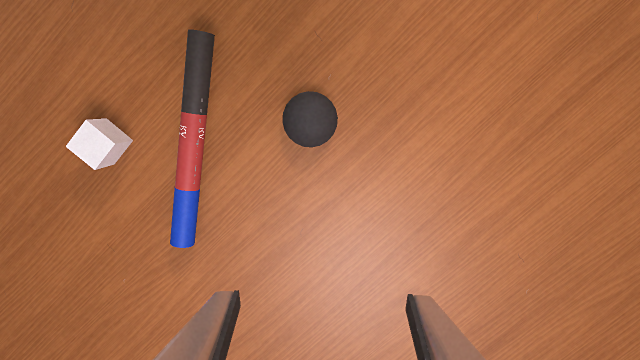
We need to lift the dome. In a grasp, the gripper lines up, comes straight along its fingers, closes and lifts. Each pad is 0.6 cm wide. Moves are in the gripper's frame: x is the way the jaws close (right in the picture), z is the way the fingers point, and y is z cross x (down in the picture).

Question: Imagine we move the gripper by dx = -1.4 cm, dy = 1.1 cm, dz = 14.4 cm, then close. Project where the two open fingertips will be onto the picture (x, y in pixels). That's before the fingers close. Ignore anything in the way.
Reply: (267, 152) and (342, 153)

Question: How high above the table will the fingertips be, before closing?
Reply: 0.7 cm

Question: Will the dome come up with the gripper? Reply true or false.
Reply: false

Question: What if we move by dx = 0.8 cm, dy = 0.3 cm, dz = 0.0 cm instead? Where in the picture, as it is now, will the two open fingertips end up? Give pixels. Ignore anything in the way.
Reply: (268, 305) and (432, 309)

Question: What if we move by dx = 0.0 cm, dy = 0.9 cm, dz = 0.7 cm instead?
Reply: (247, 303) and (398, 306)
